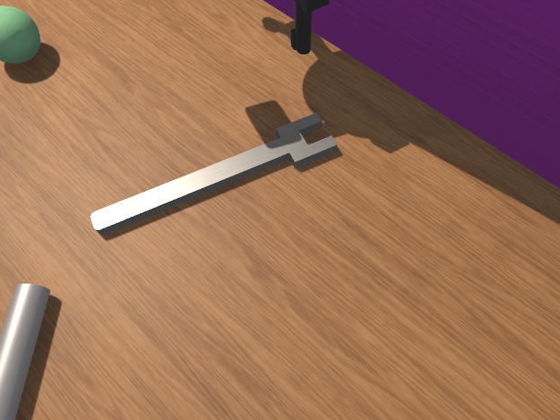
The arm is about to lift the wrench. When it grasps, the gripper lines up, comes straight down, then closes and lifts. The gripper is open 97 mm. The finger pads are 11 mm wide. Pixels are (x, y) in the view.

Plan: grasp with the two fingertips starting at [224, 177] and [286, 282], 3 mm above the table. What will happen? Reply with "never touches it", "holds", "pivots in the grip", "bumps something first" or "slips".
bumps something first
